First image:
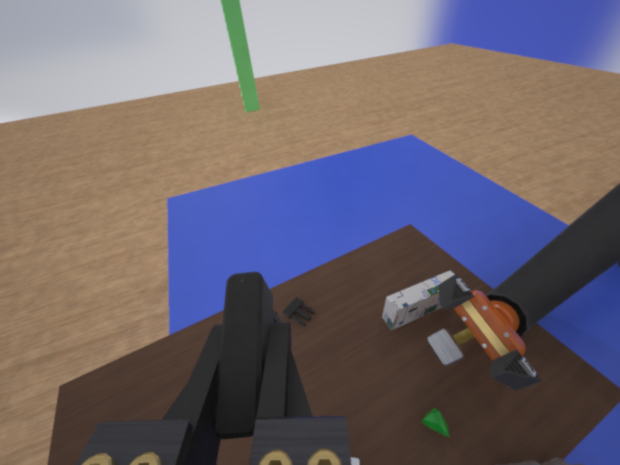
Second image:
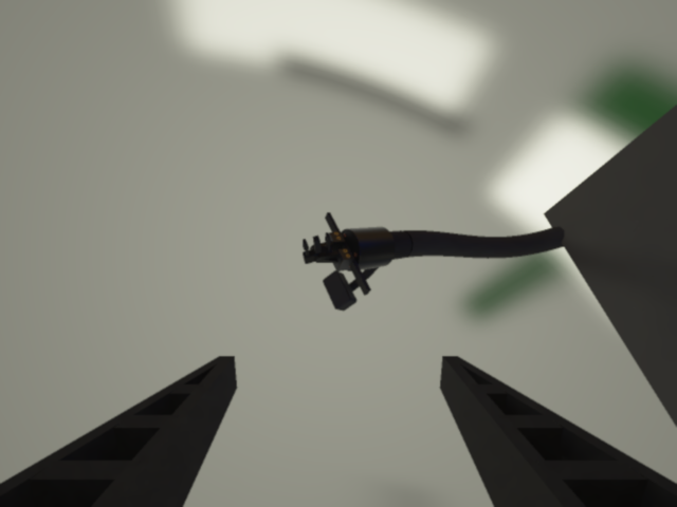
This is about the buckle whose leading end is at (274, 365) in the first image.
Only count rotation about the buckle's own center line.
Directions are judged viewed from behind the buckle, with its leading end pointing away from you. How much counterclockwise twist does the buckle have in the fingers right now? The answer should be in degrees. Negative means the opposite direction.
3
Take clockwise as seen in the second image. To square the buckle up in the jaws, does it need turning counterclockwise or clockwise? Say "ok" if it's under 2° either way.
counterclockwise
